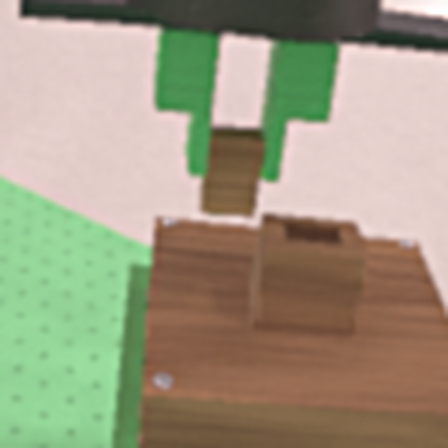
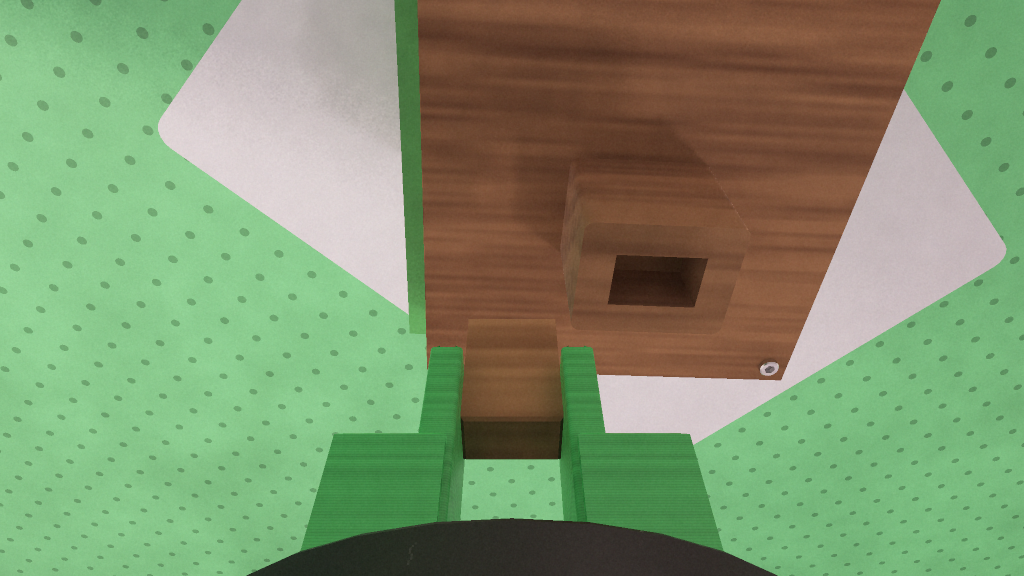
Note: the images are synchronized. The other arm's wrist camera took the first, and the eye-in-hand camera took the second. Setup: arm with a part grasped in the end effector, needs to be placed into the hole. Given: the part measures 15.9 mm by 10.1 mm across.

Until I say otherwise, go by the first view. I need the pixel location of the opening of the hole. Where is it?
(313, 234)
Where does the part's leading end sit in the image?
(226, 209)
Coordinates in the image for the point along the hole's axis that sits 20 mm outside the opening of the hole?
(323, 173)
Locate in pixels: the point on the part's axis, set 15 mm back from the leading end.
(232, 162)
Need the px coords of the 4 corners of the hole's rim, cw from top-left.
(283, 223), (339, 228), (343, 245), (286, 239)
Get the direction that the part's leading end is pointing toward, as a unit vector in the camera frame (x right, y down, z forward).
[-0.16, 0.89, 0.42]
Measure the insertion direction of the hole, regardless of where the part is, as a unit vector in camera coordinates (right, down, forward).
[-0.17, 0.90, 0.40]
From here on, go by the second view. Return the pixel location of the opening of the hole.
(656, 282)
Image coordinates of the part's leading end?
(512, 338)
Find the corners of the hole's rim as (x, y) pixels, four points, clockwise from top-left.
(616, 254), (708, 258), (694, 307), (607, 304)
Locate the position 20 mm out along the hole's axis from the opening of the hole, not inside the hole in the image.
(680, 350)
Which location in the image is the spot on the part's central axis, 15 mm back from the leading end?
(512, 396)
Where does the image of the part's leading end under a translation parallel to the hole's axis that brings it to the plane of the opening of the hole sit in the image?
(511, 309)
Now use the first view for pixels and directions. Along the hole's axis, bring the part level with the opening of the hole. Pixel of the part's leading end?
(223, 237)
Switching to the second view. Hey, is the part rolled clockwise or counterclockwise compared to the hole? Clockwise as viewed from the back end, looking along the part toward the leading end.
counterclockwise
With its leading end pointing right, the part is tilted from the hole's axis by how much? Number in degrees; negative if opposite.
+1
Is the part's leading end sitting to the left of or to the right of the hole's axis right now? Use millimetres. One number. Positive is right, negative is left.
-29
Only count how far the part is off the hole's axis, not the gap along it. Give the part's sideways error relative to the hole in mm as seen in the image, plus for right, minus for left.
-29 mm
